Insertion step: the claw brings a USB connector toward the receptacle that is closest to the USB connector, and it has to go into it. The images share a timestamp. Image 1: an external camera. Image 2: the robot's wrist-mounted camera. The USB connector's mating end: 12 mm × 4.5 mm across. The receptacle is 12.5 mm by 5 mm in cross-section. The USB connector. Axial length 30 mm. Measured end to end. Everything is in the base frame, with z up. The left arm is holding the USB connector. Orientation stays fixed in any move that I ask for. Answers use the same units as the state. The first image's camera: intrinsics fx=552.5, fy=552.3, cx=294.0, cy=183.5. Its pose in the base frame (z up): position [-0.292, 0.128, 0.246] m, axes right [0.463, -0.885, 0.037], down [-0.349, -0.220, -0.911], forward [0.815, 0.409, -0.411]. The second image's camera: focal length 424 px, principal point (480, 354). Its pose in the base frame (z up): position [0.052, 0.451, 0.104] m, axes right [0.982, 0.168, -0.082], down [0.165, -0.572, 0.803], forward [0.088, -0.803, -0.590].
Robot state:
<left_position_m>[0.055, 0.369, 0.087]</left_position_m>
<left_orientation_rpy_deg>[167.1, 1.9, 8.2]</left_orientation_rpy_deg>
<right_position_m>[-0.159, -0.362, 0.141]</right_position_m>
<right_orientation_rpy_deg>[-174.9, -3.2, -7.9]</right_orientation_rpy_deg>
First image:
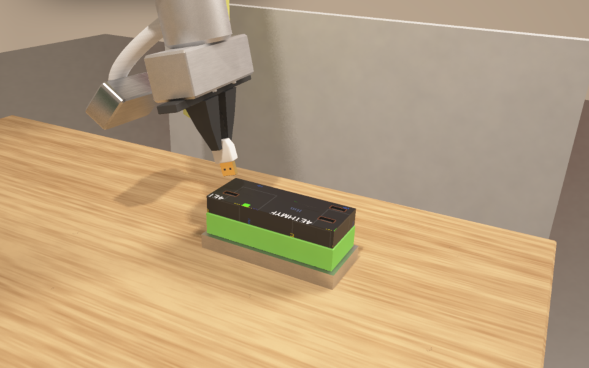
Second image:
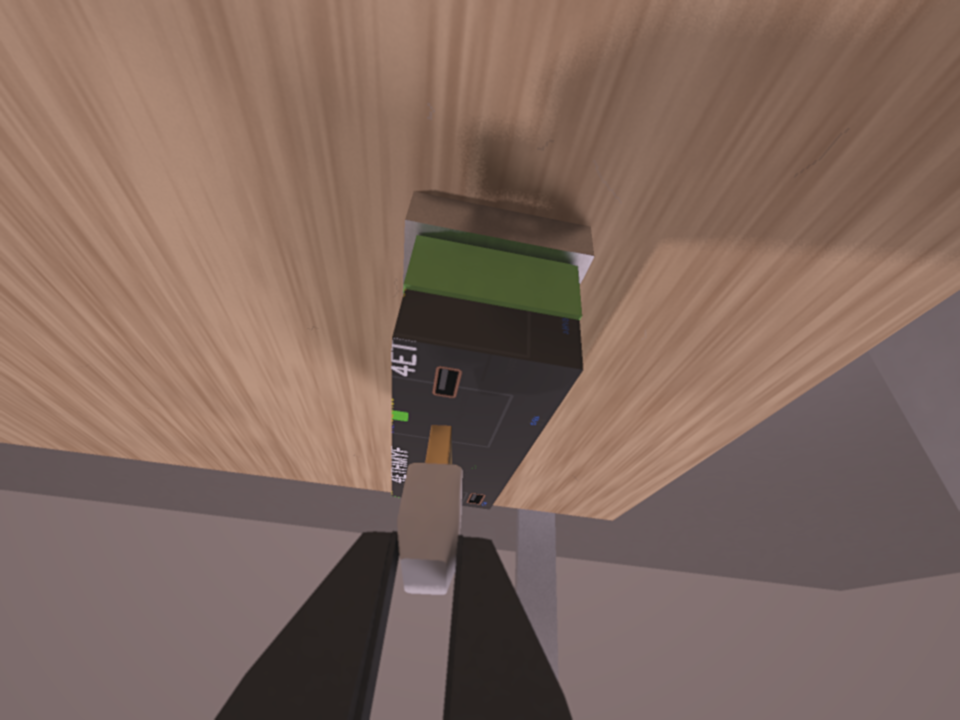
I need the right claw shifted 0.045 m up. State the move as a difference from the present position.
[0.000, 0.000, 0.045]
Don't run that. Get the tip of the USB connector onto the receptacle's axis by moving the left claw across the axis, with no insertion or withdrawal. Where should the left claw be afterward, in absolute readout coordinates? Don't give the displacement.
[0.054, 0.368, 0.087]
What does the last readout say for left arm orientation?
[167.1, 1.9, 8.2]
